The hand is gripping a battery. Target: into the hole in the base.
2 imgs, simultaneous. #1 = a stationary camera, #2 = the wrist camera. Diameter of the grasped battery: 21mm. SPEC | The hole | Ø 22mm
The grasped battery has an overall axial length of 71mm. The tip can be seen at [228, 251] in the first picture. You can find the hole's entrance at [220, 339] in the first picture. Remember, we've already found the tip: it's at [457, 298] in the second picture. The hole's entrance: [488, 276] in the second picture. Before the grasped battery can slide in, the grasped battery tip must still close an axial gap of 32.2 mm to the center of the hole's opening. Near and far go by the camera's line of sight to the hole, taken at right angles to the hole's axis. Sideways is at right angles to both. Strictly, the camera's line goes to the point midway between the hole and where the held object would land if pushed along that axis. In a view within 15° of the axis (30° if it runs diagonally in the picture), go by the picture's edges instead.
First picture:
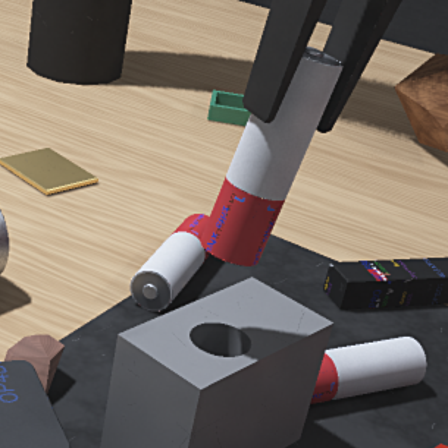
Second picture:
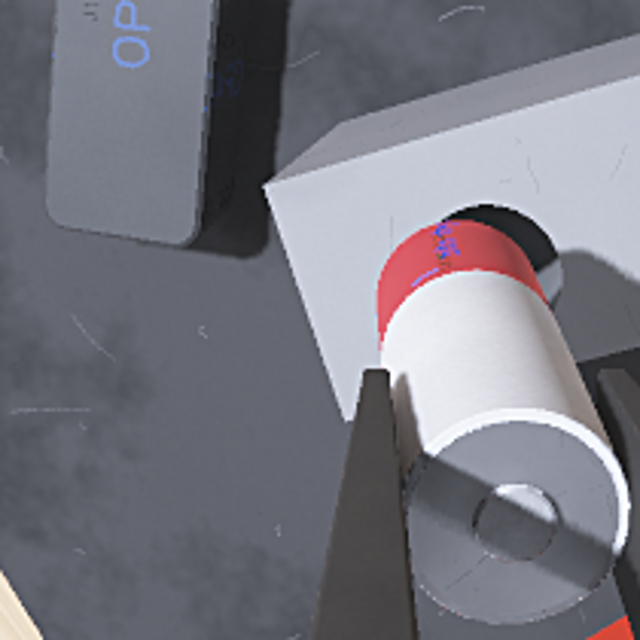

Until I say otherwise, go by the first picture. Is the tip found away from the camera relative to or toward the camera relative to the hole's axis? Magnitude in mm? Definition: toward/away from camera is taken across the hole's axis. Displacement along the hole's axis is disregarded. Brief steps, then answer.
The first picture: tip at [228, 251], hole at [220, 339]
The second picture: tip at [457, 298], hole at [488, 276]
Let g be the gap along the axis, d the offset away from the first picture's camera, and s the offset to the right in the first picture
s ≈ -3.7 mm
In the first picture it looks 29.7 mm out along the axis: 0.85 g + 0.53 d = 29.7
In the second picture it looks 4.3 mm out along the axis: 0.29 g - 0.93 d + 0.22 s = 4.3
Solving: g = 32.1 mm, d = 4.5 mm
So: away, 4.5 mm

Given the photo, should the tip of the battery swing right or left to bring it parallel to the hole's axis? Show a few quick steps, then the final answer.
Tip at [228, 251]
50 mm back along its center line: [286, 114]
If it were straight, that would be at [258, 112]
The difference has a component of 27.4 px right
At about 3.2 px/mm, that's 27.4 / 3.2 = 8.6 mm
Its tail end leans asin(8.6 / 50) = 10° that way, so its tip points left
So: right

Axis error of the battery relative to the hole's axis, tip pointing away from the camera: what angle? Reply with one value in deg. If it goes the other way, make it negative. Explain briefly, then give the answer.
If it were straight, the battery would be seen about 63° from end-on
It's seen about 70° from end-on
Its tail end leans 70 - 63 = 7° away from the camera, so its tip points toward the camera
So: -7
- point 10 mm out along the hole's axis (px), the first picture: [225, 315]
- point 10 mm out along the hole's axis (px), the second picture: [480, 294]
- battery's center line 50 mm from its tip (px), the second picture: [493, 438]
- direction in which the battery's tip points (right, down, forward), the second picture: [0.00, -0.28, 0.96]
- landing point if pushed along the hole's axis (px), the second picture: [488, 238]
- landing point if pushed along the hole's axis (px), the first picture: [211, 330]

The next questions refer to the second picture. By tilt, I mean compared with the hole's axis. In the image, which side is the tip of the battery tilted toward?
Left

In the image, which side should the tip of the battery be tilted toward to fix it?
Right
